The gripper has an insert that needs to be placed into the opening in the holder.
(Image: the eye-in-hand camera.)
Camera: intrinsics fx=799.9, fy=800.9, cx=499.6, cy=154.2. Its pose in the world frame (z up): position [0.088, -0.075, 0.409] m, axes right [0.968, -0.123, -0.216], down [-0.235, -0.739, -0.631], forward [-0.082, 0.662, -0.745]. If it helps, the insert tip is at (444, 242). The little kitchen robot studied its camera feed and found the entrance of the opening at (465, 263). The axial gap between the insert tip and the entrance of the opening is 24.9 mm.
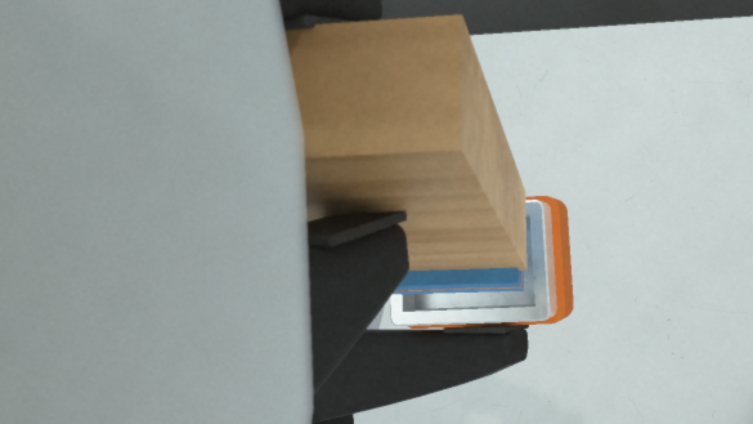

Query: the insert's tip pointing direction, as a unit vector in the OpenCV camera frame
[0.12, 0.31, 0.94]
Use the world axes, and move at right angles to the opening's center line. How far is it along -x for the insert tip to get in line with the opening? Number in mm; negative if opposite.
4.2
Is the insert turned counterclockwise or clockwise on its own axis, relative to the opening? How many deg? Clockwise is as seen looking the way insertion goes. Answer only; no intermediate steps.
Clockwise, 1 degree
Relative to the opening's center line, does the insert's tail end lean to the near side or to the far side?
Near side
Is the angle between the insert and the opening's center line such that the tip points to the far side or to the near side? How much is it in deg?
Far side, 7 degrees
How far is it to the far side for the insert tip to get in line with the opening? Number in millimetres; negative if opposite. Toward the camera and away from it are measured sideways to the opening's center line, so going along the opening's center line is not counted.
3.5
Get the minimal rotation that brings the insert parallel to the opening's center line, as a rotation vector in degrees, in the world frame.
[9, -8, -4]
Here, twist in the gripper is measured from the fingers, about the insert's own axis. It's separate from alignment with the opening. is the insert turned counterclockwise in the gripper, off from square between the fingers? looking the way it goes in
no
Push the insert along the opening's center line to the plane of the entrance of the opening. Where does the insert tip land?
(481, 243)
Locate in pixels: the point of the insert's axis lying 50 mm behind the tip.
(364, 158)
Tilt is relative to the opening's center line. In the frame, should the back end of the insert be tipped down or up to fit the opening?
down
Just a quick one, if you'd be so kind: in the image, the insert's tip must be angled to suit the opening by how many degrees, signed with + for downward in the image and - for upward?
-11°
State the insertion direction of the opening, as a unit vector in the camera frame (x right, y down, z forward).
[0.24, 0.11, 0.96]
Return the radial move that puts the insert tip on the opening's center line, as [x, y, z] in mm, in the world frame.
[-4.2, -2.6, -2.3]
